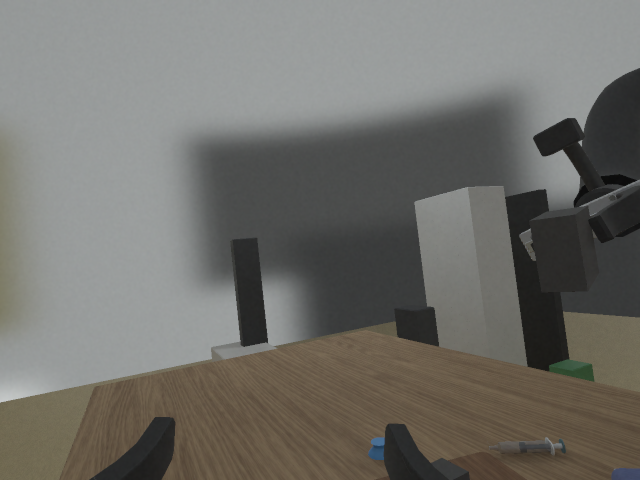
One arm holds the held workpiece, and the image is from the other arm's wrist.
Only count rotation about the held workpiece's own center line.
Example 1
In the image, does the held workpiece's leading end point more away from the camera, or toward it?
toward
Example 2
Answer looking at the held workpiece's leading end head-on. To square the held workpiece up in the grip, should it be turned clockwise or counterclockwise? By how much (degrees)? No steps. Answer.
counterclockwise, 18.6°
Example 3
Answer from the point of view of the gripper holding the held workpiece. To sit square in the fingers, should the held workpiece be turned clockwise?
yes
